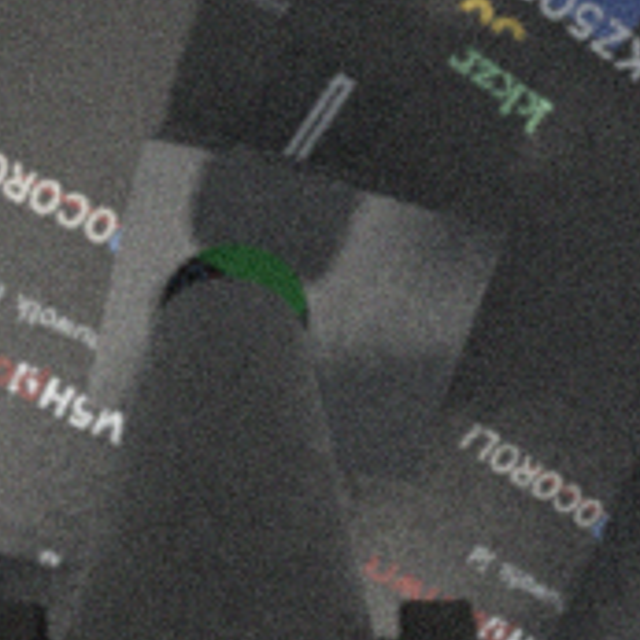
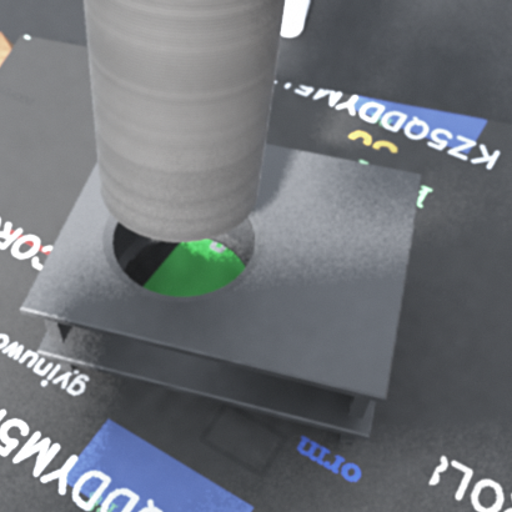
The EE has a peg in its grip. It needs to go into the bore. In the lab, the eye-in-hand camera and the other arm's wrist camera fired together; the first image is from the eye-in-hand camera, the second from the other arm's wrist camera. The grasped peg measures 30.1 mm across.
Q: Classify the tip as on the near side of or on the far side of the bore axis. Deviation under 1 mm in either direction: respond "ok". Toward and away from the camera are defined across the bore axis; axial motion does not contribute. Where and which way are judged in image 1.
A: far side
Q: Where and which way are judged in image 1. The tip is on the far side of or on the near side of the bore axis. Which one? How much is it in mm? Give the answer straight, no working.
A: far side, 2.1 mm
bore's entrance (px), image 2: (183, 235)
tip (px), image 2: (179, 184)
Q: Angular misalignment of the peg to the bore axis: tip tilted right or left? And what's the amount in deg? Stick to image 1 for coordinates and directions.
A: left, 2°
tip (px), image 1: (226, 355)
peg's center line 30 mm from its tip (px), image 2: (183, 42)
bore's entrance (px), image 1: (232, 316)
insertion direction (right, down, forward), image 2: [0.00, 0.57, 0.82]
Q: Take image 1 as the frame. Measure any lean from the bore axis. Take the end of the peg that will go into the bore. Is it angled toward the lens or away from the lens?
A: Away from the lens
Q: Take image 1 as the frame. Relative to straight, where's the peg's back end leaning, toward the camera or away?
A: It's leaning toward the camera.
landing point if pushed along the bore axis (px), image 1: (231, 326)
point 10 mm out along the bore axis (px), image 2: (182, 203)
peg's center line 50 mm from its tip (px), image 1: (223, 451)
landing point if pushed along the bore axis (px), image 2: (182, 243)
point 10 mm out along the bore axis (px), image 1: (229, 332)
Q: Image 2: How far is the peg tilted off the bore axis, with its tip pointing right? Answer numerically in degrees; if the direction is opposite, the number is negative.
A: -3
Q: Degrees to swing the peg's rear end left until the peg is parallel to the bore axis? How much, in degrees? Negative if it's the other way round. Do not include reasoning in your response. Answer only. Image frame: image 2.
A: 3
